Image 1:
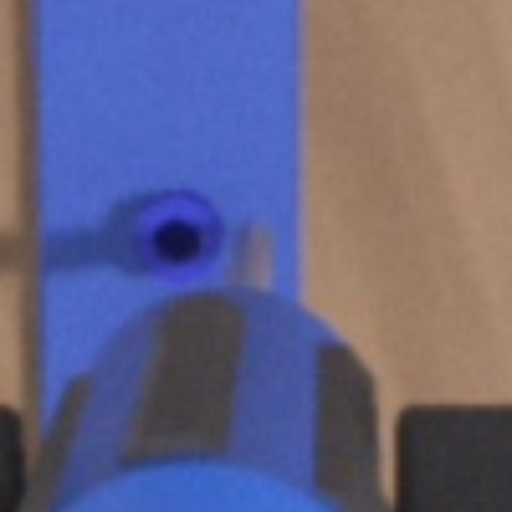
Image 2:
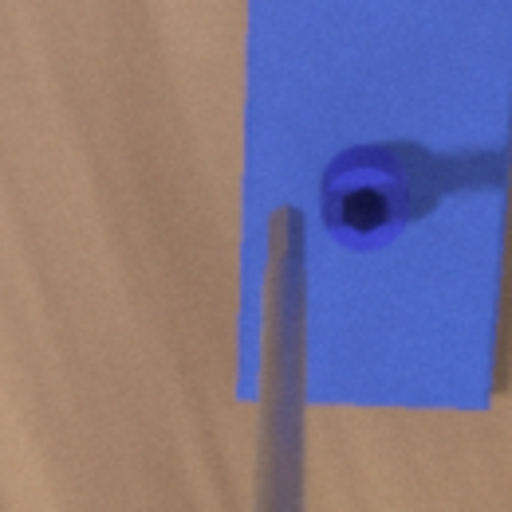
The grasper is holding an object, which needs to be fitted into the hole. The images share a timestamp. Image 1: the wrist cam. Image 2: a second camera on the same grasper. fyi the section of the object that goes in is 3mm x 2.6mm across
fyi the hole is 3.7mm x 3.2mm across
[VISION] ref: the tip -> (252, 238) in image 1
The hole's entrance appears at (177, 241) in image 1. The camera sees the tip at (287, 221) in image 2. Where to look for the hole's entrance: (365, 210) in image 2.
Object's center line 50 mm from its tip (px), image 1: (233, 378)
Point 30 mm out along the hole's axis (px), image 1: (160, 317)
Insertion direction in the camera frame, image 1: [0.00, -0.24, 0.97]
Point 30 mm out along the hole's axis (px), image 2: (367, 397)
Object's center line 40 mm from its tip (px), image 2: (279, 487)
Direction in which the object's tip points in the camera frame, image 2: [0.03, -0.58, 0.81]
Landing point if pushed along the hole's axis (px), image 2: (287, 213)
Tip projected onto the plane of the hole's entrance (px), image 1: (253, 234)
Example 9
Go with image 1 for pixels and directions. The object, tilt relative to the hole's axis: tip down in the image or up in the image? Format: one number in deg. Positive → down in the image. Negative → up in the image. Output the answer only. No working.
0
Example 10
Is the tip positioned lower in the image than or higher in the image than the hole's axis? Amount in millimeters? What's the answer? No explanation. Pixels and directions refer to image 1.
Higher, 0.4 mm
